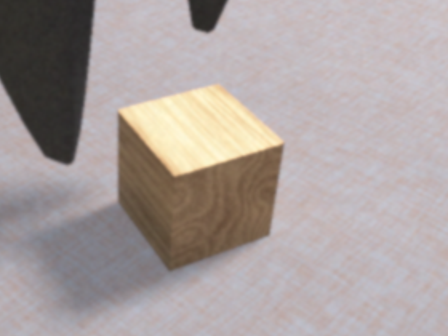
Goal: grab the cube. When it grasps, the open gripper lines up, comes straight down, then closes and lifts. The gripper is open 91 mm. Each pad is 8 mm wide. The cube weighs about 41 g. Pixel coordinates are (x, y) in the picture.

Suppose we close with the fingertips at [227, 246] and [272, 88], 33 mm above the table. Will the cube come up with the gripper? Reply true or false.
false
